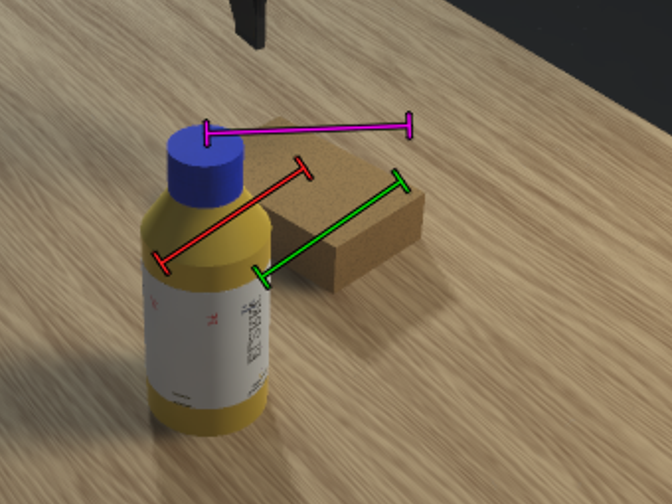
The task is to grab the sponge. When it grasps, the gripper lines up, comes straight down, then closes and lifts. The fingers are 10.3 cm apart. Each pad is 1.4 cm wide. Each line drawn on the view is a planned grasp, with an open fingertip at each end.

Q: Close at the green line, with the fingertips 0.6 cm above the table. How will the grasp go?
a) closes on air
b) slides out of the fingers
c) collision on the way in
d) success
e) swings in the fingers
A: d
